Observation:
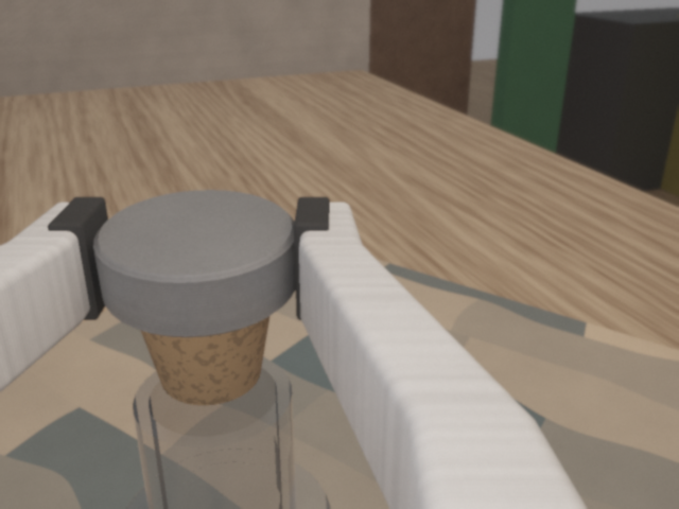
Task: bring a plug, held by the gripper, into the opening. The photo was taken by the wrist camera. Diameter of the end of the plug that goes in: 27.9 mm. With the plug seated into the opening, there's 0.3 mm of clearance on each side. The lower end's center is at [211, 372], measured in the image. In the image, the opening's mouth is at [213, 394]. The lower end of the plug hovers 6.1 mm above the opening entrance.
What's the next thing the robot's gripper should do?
Swing the plug's rear end 3 degrees away from the camera, pivoting on its lower end. Then push it straight in.

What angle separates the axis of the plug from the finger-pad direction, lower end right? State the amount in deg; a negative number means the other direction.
-1

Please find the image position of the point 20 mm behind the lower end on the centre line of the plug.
[203, 295]

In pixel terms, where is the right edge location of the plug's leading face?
[260, 366]

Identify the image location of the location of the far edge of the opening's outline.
[210, 359]

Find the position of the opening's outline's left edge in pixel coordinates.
[148, 402]

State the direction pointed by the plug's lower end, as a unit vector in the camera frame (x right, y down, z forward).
[-0.01, 0.88, 0.48]

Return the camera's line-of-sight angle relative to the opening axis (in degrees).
54

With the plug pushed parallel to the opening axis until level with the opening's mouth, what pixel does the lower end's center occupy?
[213, 395]

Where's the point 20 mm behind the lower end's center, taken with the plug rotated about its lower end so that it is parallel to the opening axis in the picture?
[203, 292]

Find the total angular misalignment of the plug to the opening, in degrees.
3
